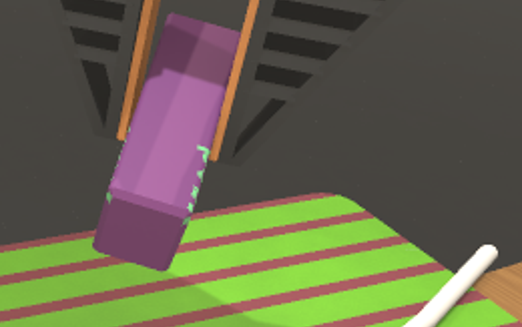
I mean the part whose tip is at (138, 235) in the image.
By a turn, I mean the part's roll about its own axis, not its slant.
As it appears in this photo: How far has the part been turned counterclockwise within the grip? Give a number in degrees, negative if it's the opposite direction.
-6
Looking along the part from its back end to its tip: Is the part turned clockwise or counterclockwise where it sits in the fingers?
counterclockwise
